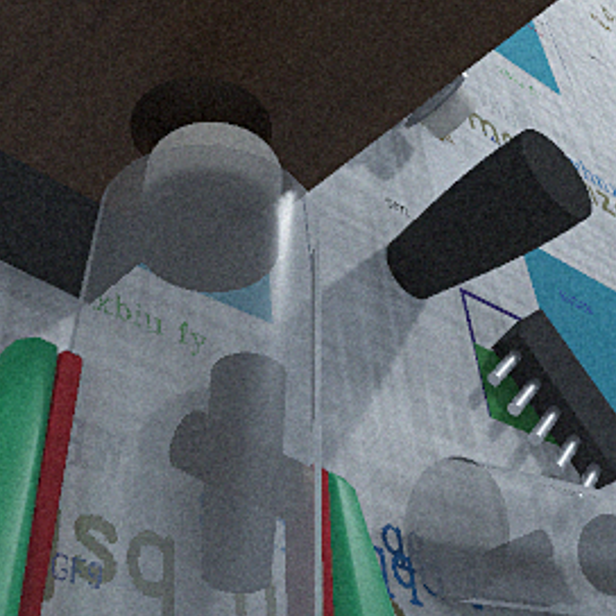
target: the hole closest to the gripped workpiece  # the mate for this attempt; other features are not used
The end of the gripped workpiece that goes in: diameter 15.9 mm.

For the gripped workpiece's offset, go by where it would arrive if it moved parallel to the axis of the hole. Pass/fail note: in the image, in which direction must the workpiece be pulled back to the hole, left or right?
Left
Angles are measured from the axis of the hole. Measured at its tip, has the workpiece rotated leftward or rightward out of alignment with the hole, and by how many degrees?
Rightward, 2°
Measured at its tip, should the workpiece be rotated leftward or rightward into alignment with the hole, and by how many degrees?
Leftward, 2°
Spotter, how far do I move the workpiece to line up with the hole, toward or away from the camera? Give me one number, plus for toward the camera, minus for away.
-2.9 mm
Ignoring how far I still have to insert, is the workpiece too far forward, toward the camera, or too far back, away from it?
It's too far forward.
